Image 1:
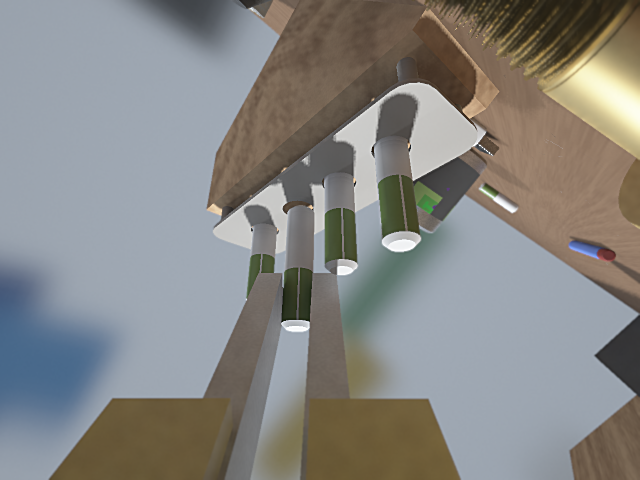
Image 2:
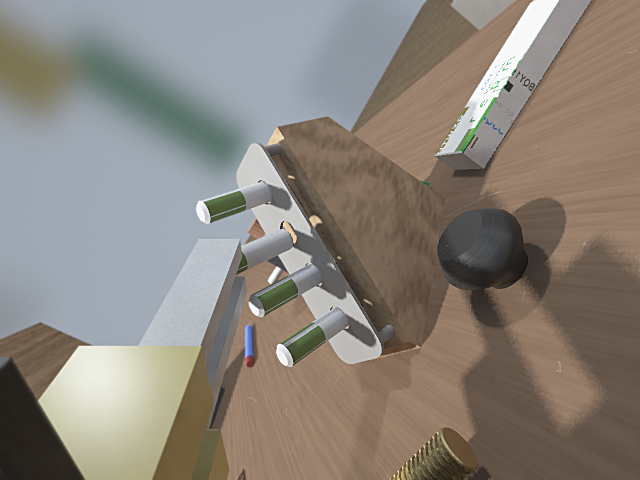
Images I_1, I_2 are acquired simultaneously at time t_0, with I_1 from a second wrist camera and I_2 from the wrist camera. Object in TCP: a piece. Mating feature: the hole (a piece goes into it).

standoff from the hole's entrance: 2 mm
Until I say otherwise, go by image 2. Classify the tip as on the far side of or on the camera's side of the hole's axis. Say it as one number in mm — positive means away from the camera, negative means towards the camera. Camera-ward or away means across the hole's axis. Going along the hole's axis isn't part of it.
-1
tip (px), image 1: (301, 210)
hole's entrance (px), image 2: (288, 233)
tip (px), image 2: (288, 238)
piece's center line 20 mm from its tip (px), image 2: (250, 255)
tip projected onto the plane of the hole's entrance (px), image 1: (301, 206)
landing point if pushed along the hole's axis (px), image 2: (290, 237)
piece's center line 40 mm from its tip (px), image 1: (297, 318)
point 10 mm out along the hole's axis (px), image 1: (297, 233)
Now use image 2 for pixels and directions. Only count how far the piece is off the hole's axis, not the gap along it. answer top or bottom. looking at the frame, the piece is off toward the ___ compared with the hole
bottom
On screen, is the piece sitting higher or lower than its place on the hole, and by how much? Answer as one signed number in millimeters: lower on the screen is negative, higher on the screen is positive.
-2 mm
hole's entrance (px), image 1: (298, 209)
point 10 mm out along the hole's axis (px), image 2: (270, 240)
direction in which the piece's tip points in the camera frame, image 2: [0.71, -0.35, 0.61]
